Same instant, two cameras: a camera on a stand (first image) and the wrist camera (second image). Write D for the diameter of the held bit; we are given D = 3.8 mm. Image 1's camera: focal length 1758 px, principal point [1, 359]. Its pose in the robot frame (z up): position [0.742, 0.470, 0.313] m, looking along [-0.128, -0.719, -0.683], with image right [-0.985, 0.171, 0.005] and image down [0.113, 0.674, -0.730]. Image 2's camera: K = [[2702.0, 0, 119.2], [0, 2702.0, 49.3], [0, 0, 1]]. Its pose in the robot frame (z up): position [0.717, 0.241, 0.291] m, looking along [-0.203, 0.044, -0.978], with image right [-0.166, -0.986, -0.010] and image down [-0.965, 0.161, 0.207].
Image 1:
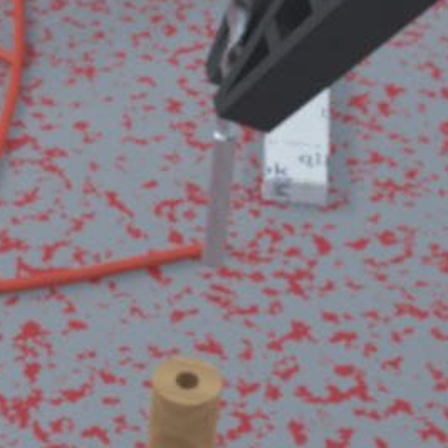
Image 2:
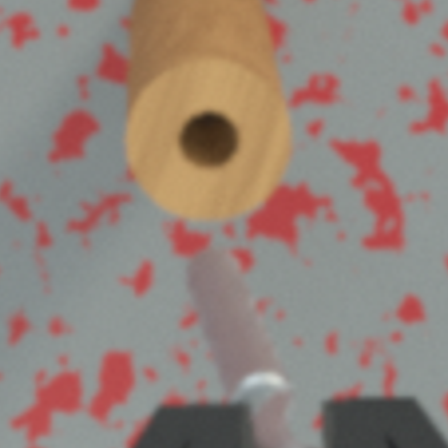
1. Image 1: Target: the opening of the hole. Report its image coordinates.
[187, 380]

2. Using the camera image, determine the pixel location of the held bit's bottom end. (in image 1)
[212, 264]

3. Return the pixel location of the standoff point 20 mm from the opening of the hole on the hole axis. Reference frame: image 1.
[196, 298]

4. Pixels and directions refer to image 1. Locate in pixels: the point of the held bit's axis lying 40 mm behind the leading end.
[233, 58]

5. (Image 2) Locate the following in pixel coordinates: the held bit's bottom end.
[211, 273]

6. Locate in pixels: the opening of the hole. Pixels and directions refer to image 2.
[208, 140]

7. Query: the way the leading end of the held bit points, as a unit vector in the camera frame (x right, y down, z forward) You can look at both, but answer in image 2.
[-0.08, -0.21, 0.97]

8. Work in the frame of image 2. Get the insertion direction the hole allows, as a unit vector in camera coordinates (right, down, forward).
[0.01, -0.21, 0.98]

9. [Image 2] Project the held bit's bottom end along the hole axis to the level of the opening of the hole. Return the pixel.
[203, 168]

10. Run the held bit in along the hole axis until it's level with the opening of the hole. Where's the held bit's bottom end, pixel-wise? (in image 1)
[199, 381]

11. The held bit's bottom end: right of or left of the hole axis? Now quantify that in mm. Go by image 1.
Right, 2 mm

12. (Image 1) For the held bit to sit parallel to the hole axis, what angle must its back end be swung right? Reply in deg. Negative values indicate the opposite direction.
1

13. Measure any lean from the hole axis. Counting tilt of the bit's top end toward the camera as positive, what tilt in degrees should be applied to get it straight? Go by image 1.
5°

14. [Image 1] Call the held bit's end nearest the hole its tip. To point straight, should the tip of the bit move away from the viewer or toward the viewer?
away

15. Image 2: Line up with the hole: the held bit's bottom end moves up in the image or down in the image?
Up

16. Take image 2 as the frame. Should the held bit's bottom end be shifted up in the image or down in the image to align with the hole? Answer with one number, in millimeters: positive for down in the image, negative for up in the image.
-2
